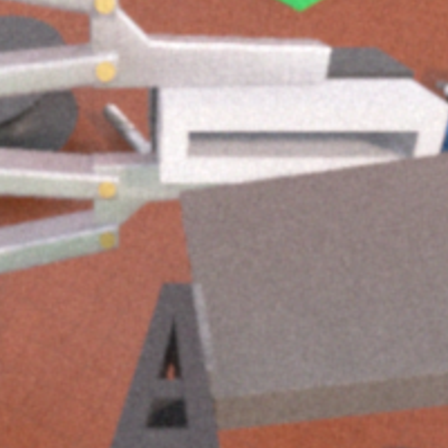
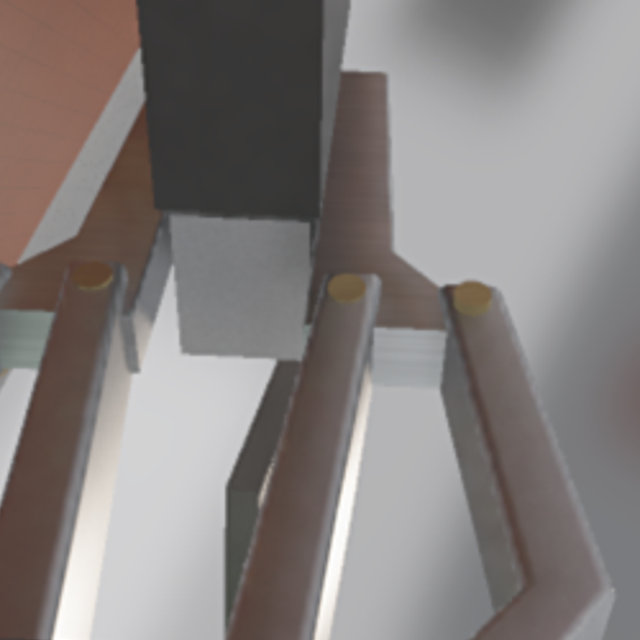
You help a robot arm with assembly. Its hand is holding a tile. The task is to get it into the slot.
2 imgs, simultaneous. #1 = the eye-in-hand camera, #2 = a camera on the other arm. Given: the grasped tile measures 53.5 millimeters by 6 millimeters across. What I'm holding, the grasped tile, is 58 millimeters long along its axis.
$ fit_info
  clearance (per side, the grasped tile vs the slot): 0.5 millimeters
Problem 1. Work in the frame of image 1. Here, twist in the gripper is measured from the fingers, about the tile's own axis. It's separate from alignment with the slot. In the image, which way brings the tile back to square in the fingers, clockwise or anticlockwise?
clockwise
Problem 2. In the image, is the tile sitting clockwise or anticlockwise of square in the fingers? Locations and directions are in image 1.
anticlockwise
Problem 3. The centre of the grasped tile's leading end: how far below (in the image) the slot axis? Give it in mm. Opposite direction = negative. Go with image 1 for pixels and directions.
-2.8
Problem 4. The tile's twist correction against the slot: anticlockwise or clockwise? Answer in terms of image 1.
The twist correction is clockwise.
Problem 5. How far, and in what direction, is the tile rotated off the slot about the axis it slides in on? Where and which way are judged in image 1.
9.0 degrees counterclockwise
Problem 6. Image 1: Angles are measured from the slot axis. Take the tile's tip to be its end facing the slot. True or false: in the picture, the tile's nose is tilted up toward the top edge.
True
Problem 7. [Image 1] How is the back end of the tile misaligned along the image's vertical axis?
Tilted down
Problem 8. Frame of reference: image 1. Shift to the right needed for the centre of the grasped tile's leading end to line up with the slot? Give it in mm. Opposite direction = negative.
+4.7
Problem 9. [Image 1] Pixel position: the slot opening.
(301, 145)
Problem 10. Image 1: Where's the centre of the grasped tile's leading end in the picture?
(316, 184)
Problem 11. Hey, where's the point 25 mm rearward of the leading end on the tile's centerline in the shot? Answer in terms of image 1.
(353, 249)
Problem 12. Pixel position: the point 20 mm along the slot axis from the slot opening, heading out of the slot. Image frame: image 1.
(323, 177)
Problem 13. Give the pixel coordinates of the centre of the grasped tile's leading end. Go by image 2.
(286, 376)
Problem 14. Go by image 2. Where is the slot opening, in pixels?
(272, 225)
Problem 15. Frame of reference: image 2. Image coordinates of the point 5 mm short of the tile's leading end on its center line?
(285, 396)
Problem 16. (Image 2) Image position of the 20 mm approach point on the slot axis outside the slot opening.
(274, 314)
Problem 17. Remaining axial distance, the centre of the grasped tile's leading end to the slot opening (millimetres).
30.6 mm
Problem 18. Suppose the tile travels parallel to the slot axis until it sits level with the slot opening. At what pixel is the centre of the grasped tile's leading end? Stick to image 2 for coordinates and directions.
(285, 242)
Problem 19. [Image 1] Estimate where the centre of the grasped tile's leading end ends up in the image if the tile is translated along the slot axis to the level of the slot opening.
(283, 133)
